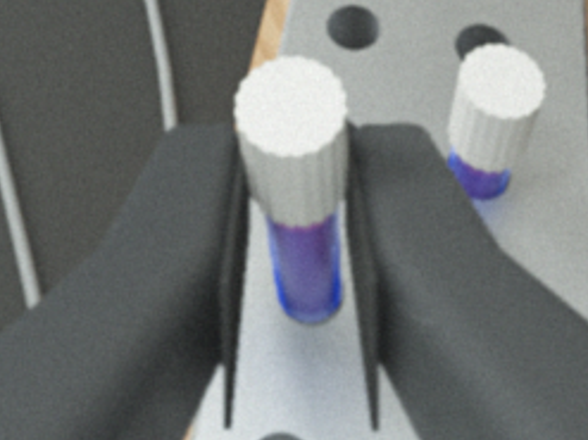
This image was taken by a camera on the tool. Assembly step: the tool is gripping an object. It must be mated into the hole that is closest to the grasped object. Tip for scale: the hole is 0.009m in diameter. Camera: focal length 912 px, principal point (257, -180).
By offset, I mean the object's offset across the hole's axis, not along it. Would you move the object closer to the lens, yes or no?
No
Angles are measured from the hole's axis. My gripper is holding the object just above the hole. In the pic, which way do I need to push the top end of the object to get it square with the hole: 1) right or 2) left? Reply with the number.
1
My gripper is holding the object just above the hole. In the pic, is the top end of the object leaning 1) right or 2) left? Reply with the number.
2
